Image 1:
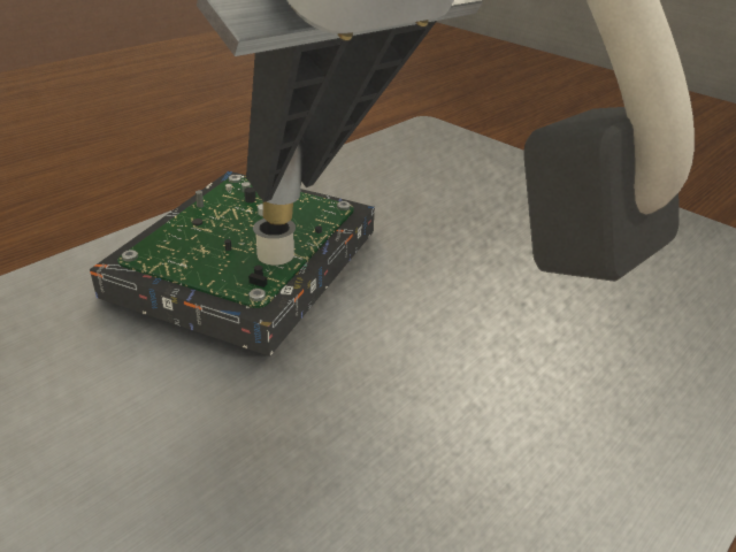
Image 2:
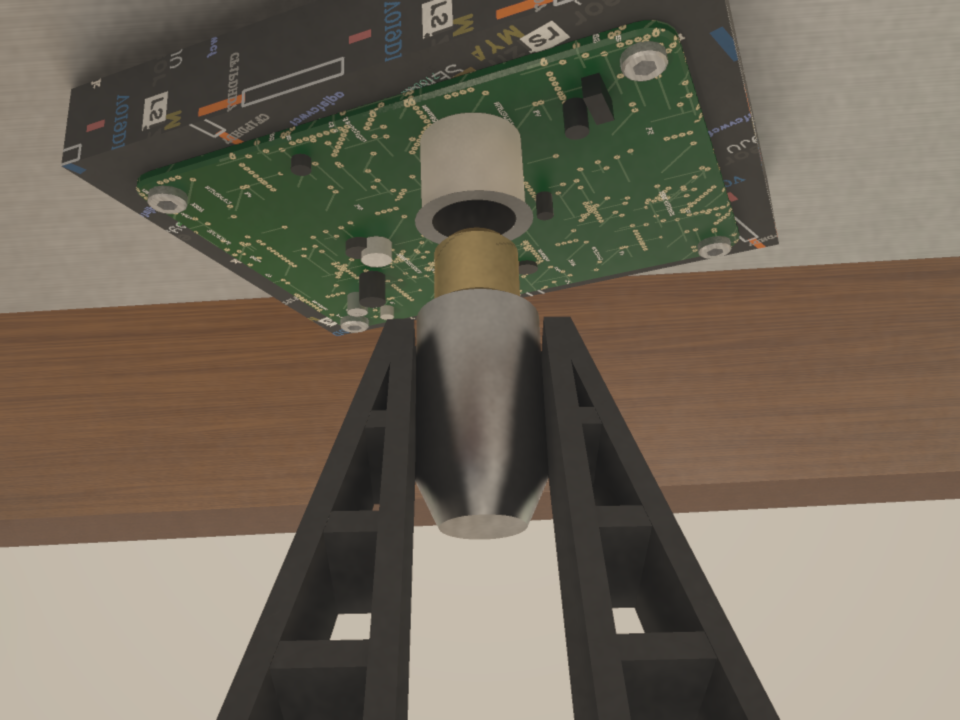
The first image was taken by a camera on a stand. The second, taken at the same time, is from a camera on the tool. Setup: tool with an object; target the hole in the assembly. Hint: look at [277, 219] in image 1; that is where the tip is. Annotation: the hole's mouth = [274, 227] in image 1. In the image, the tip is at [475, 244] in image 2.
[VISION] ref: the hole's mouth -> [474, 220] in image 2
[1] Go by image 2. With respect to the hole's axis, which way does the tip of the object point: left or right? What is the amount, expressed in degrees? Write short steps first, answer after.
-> Tip at [475, 244]
30 mm back along its center line: [480, 417]
If it were straight, that would be at [484, 424]
The difference has a component of 4.0 px left
At about 6.8 px/mm, that's 4.0 / 6.8 = 0.6 mm
Its tail end leans asin(0.6 / 30) = 1° that way, so its tip points right
=> Right, 1 deg
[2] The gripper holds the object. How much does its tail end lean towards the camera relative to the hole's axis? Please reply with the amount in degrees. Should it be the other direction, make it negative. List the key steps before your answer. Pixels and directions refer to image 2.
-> If it were straight, the object would be seen about 63° from end-on
It's seen about 56° from end-on
Its tail end leans 63 - 56 = 7° towards the camera, so its tip points away from the camera
=> 7
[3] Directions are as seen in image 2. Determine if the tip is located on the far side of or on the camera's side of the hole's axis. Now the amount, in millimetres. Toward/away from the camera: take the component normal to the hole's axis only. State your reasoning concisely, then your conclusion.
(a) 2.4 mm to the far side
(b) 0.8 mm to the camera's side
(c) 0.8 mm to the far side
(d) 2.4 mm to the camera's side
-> Image 2: tip at [475, 244], hole at [474, 220]
Image 1: tip at [277, 219], hole at [274, 227]
Let g be the gap along the axis, d the offset away from image 2's camera, and s the offset to the right in image 2
s ≈ 0.1 mm
In image 2 it looks 3.7 mm out along the axis: 0.88 g + 0.48 d = 3.7
In image 1 it looks 1.4 mm across the axis (right is positive): -0.61 d - 0.79 s = 1.4
Solving: g = 5.5 mm, d = -2.4 mm
=> d
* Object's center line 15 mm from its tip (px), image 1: [278, 190]
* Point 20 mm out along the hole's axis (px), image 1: [272, 188]
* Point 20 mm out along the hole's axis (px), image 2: [479, 333]
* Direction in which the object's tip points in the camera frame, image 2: [-0.02, -0.89, 0.45]
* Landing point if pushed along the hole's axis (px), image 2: [474, 213]
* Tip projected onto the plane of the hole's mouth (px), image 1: [277, 229]
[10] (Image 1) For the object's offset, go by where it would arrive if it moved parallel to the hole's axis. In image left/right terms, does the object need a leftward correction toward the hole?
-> Yes
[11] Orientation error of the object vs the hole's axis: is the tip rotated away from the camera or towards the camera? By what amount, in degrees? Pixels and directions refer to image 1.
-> Away, 5 deg
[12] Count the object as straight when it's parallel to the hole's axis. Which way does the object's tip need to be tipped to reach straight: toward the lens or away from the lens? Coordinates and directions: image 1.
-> Toward the lens, by 5°.
